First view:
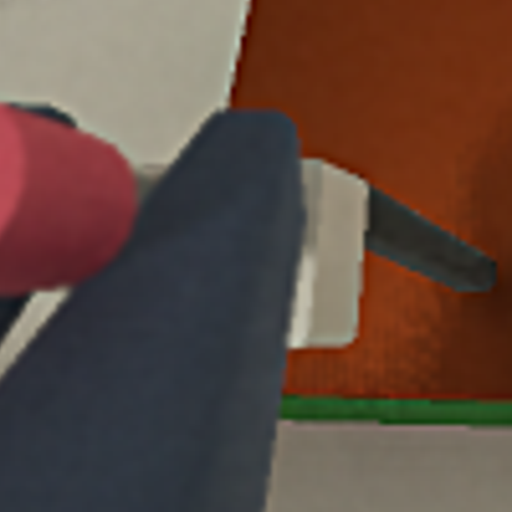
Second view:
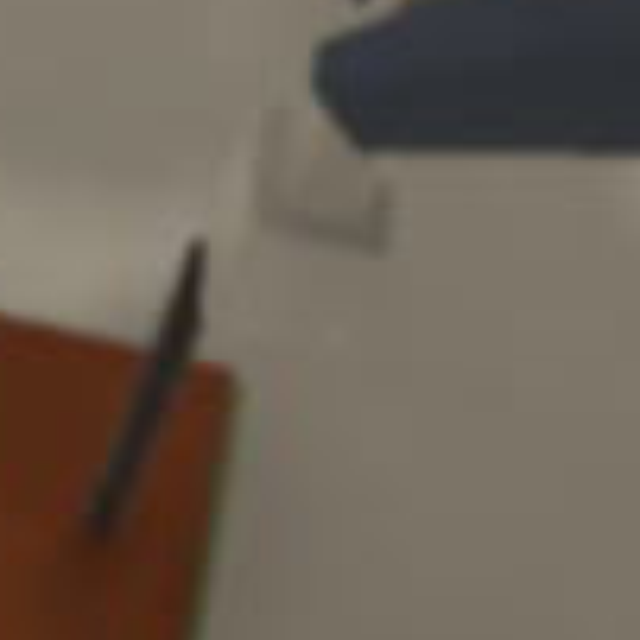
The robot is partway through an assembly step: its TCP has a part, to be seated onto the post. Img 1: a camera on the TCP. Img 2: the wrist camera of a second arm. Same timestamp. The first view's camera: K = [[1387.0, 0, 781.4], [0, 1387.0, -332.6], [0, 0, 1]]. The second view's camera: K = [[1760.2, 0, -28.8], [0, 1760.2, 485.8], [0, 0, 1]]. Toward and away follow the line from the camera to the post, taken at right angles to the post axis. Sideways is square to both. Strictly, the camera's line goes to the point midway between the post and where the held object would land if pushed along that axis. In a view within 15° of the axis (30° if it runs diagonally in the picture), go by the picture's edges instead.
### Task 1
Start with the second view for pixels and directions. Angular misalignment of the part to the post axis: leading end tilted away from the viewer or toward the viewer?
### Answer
toward

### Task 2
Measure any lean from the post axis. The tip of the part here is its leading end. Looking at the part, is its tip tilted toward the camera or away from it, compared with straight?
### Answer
toward
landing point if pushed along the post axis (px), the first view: [284, 268]
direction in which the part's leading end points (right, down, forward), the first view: [-0.05, 0.44, 0.90]
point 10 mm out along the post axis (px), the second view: [229, 205]
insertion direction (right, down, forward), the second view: [-0.10, 0.42, 0.90]
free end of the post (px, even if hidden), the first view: [326, 196]

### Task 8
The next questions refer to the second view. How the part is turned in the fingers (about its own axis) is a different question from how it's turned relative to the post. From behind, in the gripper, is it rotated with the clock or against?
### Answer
against

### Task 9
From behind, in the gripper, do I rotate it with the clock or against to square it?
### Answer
with
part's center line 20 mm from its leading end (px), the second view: [337, 152]
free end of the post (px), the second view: [207, 260]

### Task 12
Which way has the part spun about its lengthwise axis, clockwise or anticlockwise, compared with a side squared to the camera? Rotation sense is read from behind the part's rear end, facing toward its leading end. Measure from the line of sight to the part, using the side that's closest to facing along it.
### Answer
anticlockwise
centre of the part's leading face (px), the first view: [271, 263]
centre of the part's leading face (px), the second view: [268, 277]
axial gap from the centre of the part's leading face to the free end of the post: 3.4 mm
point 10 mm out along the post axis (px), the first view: [291, 178]

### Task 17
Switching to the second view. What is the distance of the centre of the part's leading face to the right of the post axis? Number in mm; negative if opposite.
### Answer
6.5

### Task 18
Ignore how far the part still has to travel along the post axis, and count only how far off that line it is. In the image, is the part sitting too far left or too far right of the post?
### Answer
Right
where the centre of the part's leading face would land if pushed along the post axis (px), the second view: [260, 295]

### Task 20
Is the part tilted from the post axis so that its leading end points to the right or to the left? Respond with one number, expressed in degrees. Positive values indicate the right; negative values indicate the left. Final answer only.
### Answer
-2

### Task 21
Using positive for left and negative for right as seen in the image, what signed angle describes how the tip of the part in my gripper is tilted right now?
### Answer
2°
